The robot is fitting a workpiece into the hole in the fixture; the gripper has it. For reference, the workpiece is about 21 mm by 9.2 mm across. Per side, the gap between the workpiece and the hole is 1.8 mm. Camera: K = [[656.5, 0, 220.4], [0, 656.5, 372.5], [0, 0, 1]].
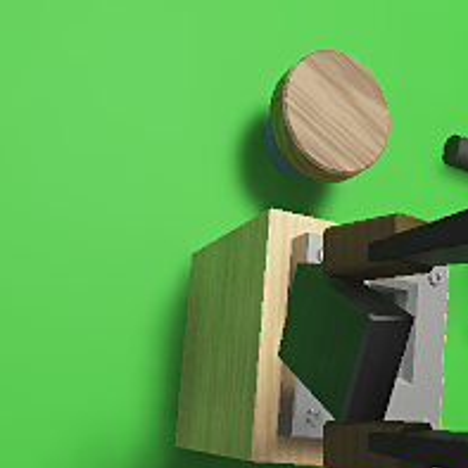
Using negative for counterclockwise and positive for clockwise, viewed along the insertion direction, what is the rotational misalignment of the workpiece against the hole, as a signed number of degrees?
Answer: -6°
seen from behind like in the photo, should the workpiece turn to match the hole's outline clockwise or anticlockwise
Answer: clockwise
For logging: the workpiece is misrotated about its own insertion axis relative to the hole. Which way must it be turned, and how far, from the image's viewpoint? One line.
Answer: clockwise 6 degrees
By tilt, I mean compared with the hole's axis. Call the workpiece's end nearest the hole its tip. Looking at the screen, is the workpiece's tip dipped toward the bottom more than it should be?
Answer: No
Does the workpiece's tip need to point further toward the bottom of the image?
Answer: Yes
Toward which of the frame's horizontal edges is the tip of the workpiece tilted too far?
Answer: Toward the top edge
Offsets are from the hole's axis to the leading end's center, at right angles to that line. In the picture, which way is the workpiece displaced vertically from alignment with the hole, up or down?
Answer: Up
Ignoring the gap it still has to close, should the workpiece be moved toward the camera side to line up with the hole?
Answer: No
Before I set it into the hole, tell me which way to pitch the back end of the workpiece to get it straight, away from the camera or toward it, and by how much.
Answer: Away from the camera by 9°
